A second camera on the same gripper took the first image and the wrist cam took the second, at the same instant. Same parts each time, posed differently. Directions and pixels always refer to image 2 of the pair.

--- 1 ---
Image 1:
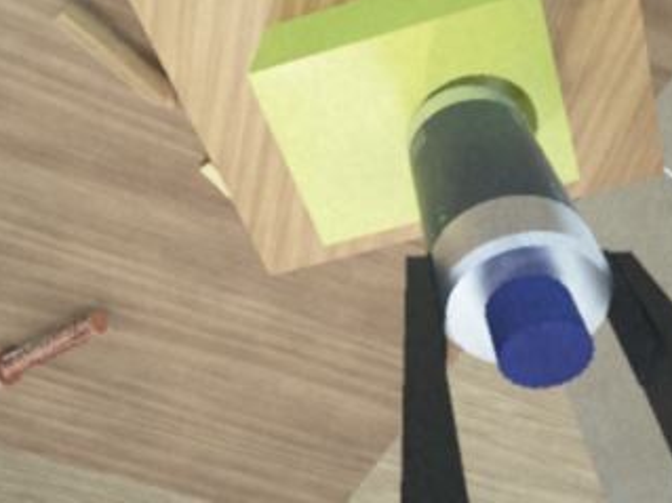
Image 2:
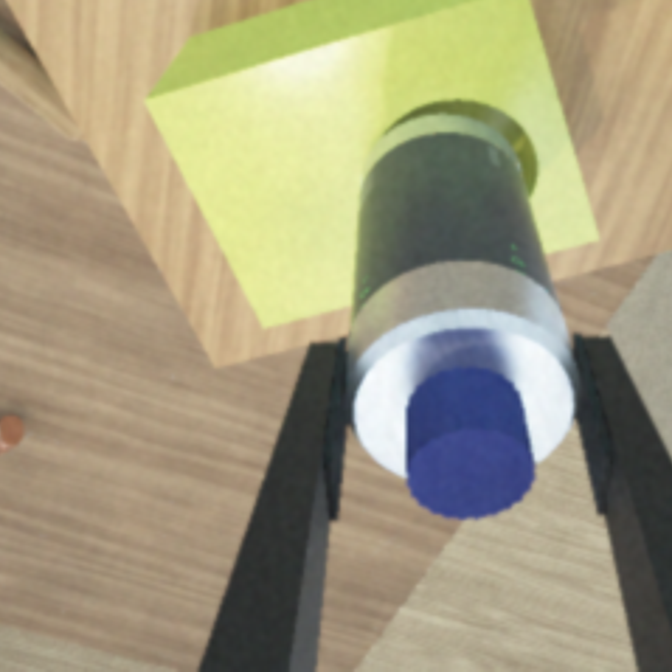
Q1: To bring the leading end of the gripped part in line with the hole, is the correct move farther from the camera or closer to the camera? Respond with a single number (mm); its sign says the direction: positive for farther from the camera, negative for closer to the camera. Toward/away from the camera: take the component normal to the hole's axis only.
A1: -1.8
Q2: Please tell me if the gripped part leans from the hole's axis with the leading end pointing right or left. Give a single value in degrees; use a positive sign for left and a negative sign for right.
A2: 2
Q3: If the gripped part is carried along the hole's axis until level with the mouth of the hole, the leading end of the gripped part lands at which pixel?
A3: [440, 179]

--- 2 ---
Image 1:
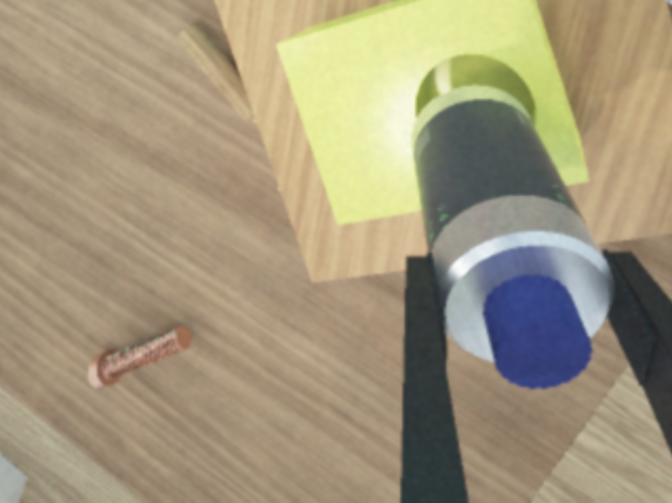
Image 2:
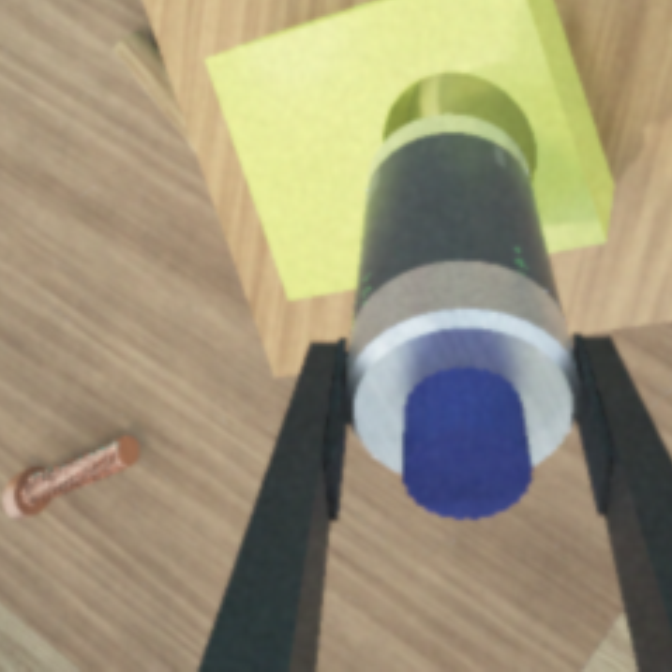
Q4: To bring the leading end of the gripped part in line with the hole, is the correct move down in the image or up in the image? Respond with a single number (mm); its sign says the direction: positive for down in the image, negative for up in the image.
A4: -5.3
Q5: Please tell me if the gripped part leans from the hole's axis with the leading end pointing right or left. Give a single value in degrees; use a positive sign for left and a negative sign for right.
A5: 17
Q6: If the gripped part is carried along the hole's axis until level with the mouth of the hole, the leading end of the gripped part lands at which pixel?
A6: [457, 167]

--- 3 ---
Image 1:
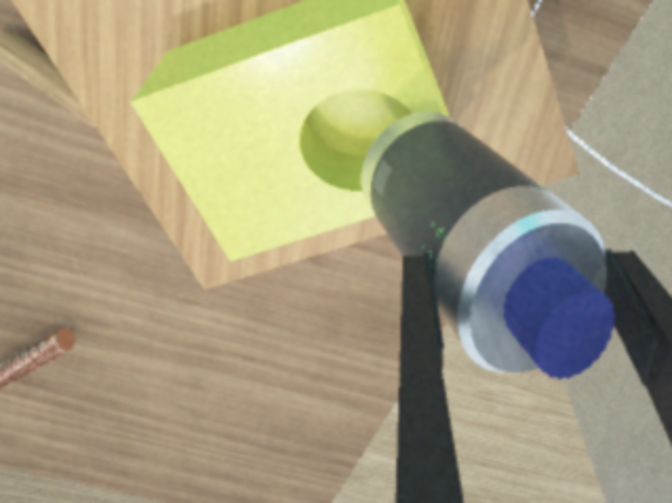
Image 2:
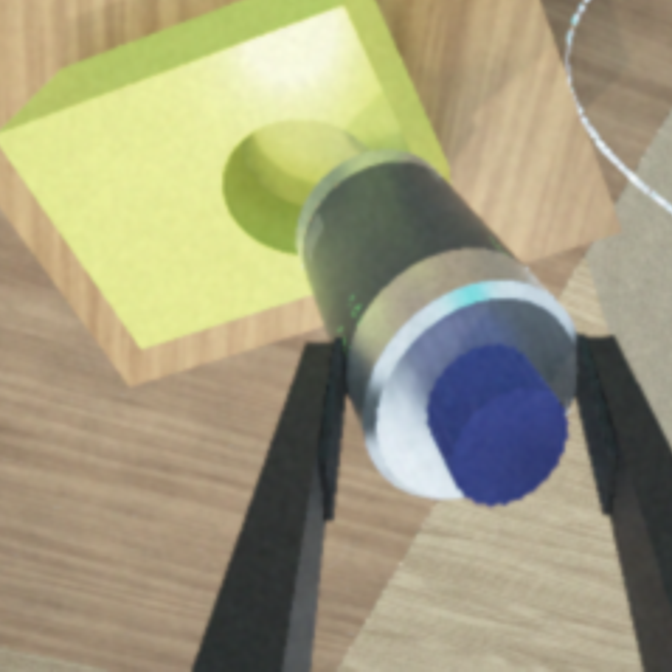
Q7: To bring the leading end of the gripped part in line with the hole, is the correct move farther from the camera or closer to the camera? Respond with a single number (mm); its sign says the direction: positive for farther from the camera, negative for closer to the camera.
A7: -1.9
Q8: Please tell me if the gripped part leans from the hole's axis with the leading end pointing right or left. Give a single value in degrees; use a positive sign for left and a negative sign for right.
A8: 17
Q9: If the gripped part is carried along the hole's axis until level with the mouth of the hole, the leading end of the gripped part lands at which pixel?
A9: [377, 206]

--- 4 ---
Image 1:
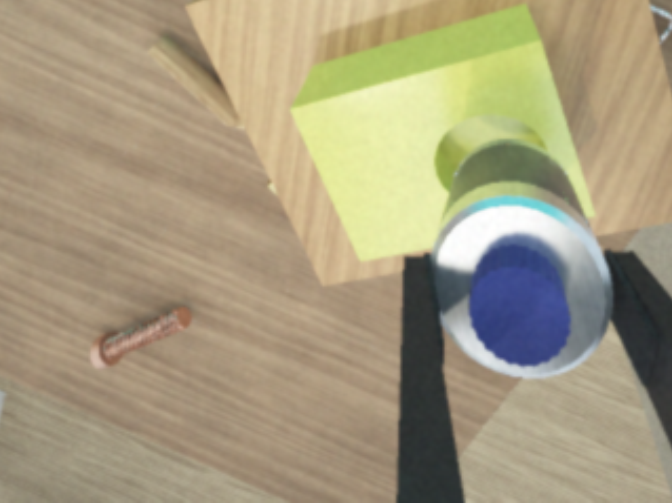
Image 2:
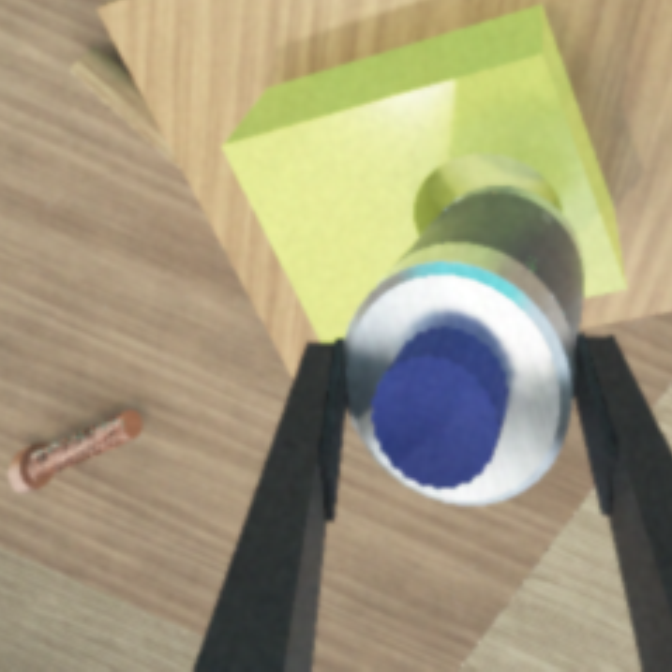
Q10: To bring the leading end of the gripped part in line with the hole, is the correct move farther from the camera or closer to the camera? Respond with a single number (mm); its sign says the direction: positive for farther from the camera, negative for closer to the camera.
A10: 0.3
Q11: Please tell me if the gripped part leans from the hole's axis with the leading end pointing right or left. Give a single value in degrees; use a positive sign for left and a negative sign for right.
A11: -7
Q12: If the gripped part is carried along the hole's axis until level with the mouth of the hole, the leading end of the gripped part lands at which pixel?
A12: [507, 221]

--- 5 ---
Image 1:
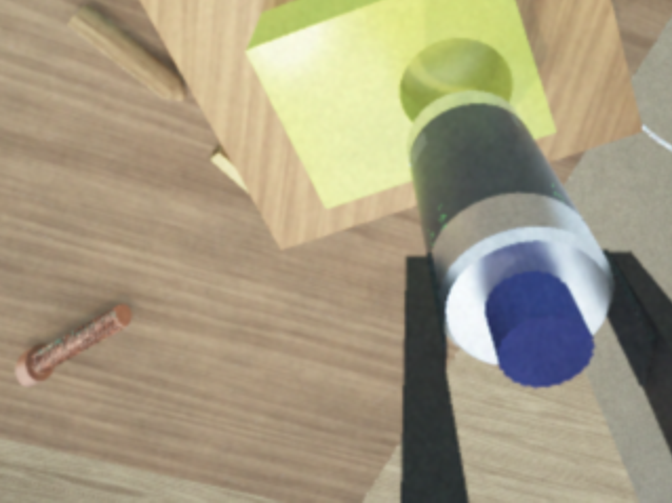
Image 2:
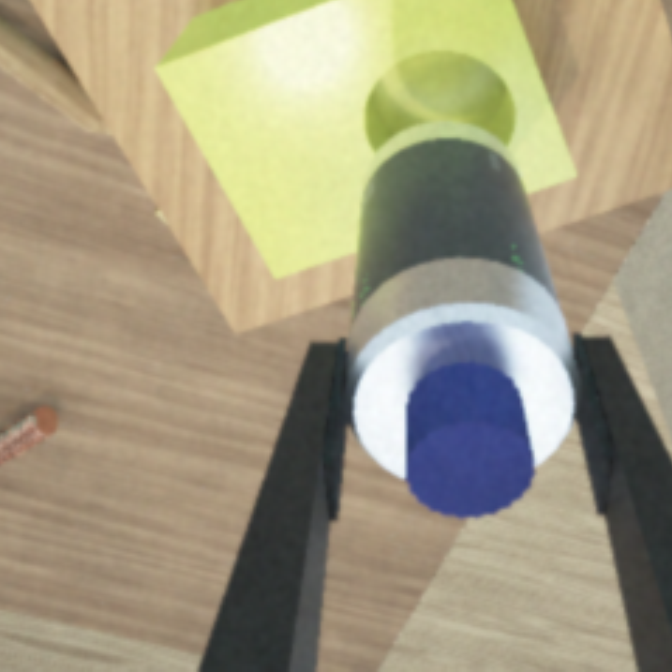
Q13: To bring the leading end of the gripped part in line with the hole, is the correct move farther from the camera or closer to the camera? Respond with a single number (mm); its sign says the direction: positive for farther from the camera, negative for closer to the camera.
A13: -8.5
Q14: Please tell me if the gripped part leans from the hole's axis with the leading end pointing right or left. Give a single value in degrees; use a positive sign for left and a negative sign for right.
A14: 1
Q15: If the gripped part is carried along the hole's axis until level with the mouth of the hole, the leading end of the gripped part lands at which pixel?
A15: [439, 145]

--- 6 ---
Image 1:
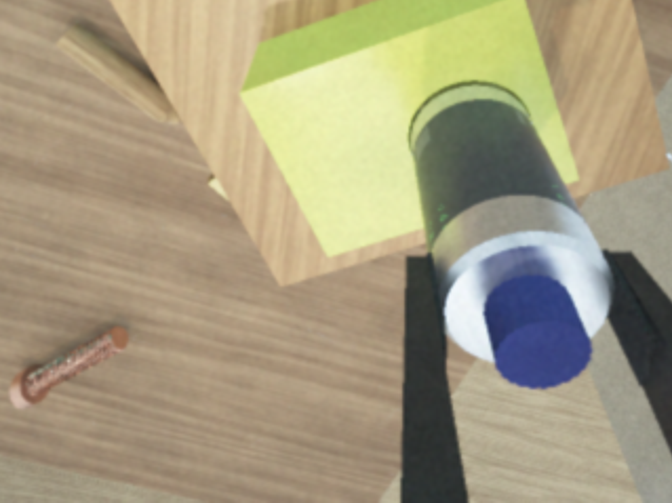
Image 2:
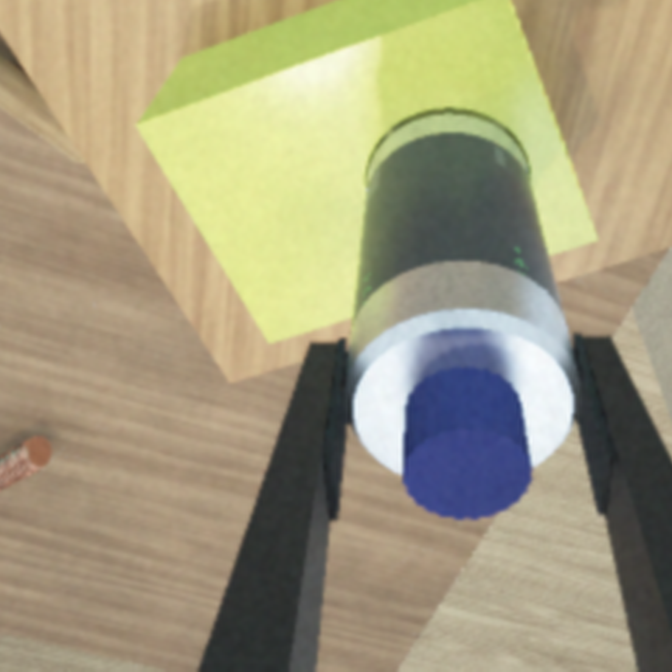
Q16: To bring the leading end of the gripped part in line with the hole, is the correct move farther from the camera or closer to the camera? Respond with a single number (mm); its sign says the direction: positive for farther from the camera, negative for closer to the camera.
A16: 0.0
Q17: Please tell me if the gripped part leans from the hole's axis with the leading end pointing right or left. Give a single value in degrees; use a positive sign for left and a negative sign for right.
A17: 0
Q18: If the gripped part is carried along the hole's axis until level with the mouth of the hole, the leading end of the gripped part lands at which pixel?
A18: [448, 180]
